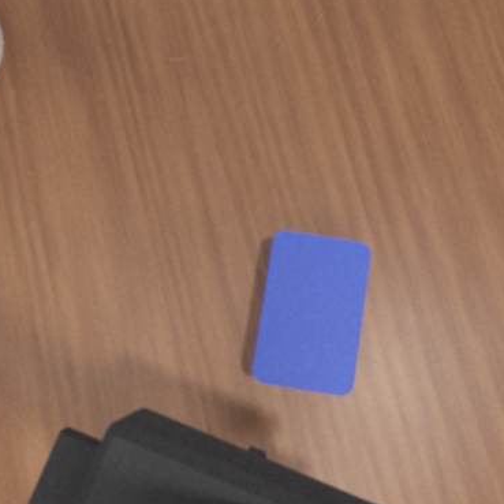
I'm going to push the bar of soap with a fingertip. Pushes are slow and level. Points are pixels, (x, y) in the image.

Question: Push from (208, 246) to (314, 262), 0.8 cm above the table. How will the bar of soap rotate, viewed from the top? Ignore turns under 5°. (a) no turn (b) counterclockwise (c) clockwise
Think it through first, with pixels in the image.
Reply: In the image, it goes mostly right.
The center of mass is at (310, 313).
The push's line passes above the center of mass.
Pushing right, above the center of mass, turns it clockwise.
Answer: c
